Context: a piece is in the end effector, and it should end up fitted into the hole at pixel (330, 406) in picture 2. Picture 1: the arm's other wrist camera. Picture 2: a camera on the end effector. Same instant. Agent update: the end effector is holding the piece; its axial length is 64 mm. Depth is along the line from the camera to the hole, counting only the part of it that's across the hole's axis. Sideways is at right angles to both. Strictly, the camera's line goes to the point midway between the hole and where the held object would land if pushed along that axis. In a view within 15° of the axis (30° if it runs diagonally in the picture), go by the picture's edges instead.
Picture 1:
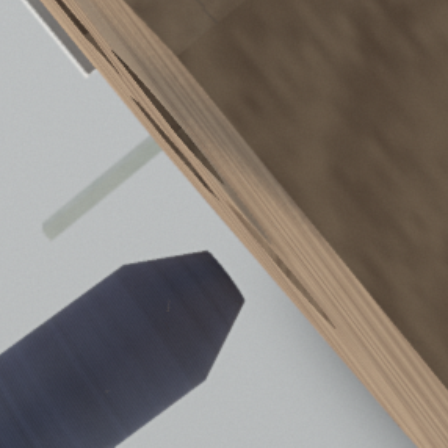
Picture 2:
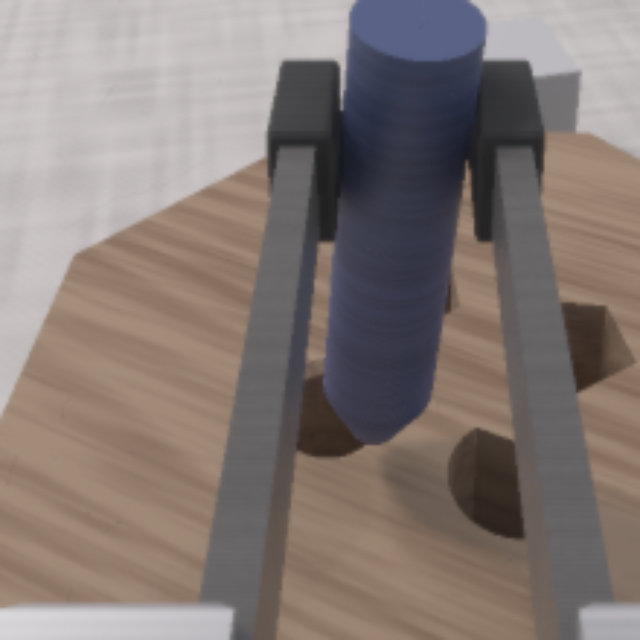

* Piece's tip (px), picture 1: [225, 275]
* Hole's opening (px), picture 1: [278, 262]
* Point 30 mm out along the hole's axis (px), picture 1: [78, 426]
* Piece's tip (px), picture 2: [373, 423]
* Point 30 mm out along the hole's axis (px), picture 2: [323, 239]
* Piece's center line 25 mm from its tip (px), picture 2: [388, 289]
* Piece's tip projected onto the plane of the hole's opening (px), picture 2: [374, 453]
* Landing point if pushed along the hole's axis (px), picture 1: [266, 241]
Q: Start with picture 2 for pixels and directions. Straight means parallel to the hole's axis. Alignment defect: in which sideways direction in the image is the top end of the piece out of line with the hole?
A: Right
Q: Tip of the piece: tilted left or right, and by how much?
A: Left by 5°
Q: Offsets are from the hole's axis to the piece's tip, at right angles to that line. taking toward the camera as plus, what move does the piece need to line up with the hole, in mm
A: -8.2 mm
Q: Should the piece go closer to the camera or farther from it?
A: Farther
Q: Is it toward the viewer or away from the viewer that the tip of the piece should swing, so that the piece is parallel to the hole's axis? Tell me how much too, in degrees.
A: 5 deg toward
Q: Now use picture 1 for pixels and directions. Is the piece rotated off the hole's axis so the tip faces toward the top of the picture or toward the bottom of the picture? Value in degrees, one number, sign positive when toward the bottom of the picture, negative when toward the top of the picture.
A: 3
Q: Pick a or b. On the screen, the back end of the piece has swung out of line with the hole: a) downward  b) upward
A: b
